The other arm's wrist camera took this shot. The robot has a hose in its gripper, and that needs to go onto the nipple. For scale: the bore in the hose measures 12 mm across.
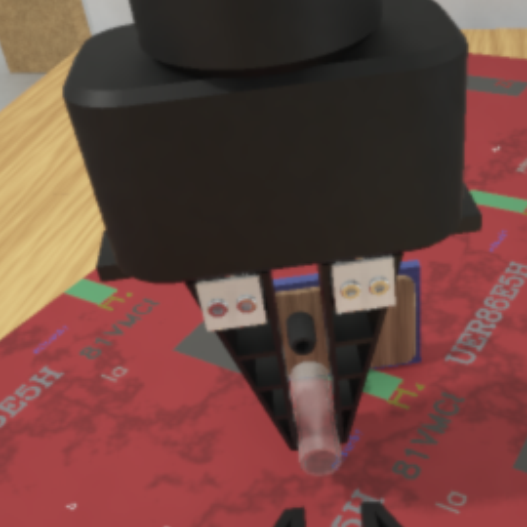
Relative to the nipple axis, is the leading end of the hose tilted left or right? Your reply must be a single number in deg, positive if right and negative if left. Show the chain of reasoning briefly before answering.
Leading end at (308, 374)
30 mm back along its center line: (317, 432)
If it were straight, that would be at (316, 430)
The difference has a component of 0.0 px right
At about 2.8 px/mm, that's 0.0 / 2.8 = 0.0 mm
Its back end leans asin(0.0 / 30) = 0° that way
Answer: 0

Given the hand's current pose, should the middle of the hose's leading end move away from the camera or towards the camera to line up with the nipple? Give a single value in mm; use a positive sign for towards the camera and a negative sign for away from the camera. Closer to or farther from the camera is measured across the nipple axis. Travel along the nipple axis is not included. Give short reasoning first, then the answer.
Leading end at (308, 374), nipple at (303, 346)
Gap along the axis ≈ 11.0 mm
Pushed straight on, it lands at (306, 356)
Its miss has a component of 10.3 px away from the camera
Scale that way ≈ 1.95 px/mm
Offset = 10.3 / 1.95 = 5.3 mm
Answer: 5.3
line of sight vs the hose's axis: 44°
